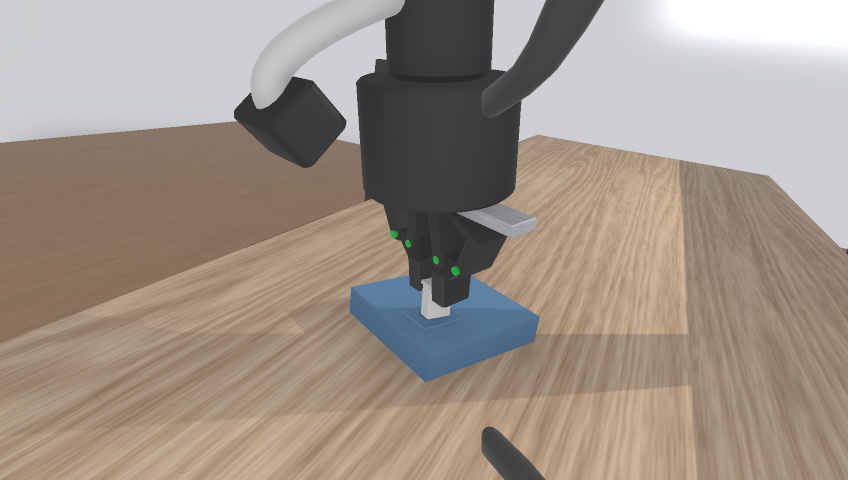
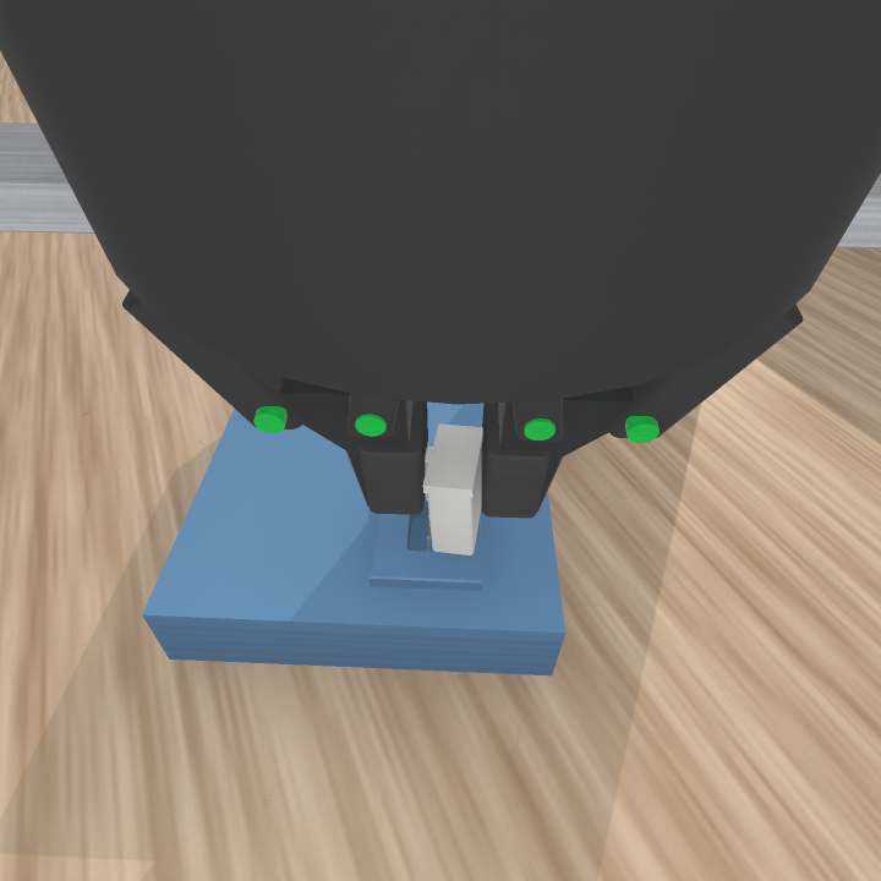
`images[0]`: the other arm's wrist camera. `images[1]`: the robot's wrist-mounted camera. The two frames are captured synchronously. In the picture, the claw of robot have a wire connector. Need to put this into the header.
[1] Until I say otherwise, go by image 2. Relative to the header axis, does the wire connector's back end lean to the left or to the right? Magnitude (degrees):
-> 4 degrees left

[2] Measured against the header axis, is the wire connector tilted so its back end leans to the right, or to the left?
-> left

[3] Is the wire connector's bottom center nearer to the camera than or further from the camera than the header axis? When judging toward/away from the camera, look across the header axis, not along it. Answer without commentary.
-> nearer

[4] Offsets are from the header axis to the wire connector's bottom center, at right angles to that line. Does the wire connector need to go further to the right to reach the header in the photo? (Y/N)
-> N

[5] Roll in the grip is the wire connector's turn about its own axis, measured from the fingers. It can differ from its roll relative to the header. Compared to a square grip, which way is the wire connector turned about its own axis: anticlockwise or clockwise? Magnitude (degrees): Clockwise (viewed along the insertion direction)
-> 8 degrees clockwise

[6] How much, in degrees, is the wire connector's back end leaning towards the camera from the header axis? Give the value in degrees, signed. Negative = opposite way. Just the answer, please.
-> 0

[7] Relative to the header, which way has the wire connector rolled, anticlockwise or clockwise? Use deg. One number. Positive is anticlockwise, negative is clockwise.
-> -8

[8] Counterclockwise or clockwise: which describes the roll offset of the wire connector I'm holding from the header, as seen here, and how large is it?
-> Clockwise, 8°.
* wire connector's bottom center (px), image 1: [435, 314]
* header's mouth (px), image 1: [432, 314]
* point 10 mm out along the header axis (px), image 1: [434, 299]
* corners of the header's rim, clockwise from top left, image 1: [417, 313], [438, 308], [447, 314], [426, 320]
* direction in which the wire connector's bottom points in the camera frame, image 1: [-0.07, 0.95, 0.30]
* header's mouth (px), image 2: [429, 522]
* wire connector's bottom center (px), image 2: [458, 525]
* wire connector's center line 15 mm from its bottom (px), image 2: [455, 477]
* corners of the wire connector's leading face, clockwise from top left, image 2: [444, 496], [482, 500], [473, 556], [432, 552]
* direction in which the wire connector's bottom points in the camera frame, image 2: [0.05, 0.72, 0.69]
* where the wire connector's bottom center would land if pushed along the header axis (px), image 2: [457, 536]
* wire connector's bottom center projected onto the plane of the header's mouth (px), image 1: [434, 320]
